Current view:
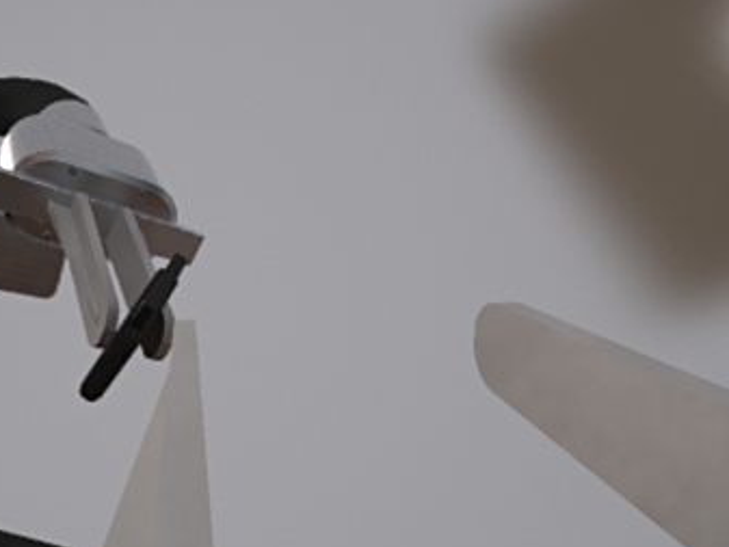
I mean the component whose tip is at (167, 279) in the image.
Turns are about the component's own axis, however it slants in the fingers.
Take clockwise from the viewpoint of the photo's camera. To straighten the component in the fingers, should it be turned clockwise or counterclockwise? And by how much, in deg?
28 deg counterclockwise

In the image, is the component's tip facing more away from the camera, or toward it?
Toward
